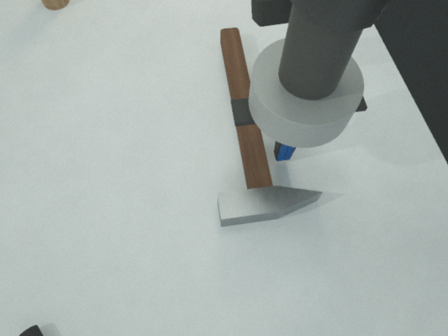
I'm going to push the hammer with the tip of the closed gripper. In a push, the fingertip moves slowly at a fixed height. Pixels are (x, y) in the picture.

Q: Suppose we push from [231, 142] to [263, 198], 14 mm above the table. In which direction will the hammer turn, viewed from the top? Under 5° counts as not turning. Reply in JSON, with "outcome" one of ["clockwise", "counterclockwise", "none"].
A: {"outcome": "clockwise"}
